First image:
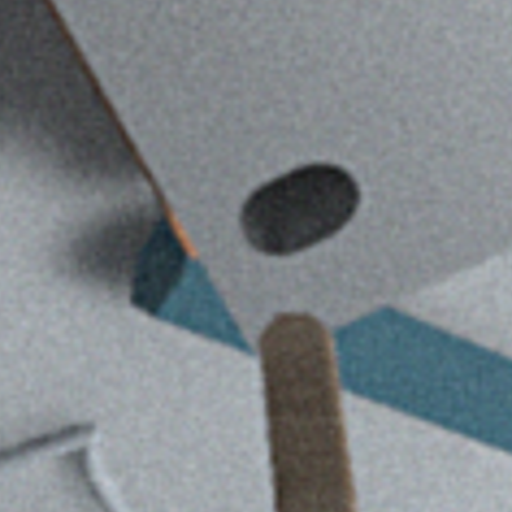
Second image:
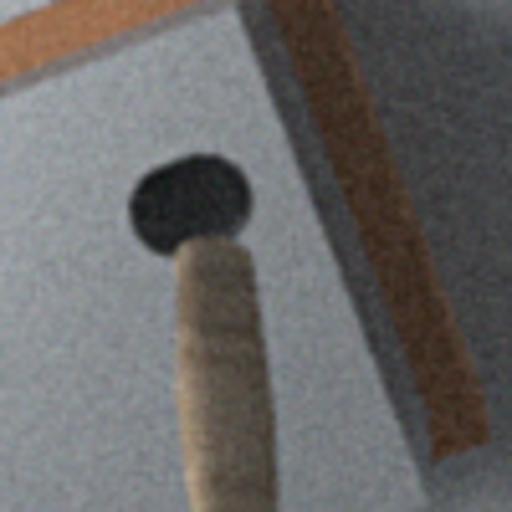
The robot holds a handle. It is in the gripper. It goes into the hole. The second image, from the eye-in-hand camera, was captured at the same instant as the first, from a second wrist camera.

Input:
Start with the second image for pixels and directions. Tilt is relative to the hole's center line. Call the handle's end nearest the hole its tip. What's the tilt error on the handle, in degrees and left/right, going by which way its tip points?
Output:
8° left
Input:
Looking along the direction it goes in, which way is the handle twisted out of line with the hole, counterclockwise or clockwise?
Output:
It's twisted 26° clockwise out of line.
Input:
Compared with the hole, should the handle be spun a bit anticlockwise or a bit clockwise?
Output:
anticlockwise
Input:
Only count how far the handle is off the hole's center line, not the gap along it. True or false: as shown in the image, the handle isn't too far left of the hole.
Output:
True
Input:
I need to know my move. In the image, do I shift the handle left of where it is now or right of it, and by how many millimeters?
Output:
Left of it, 5.6 mm
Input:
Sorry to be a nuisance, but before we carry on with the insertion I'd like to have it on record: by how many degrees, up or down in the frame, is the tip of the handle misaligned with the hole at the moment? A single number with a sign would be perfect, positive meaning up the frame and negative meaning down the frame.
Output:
+5°
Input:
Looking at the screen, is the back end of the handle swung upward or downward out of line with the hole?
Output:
downward
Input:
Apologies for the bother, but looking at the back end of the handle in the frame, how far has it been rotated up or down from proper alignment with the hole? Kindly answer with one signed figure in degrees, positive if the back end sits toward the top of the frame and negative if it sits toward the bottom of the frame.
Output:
-5°
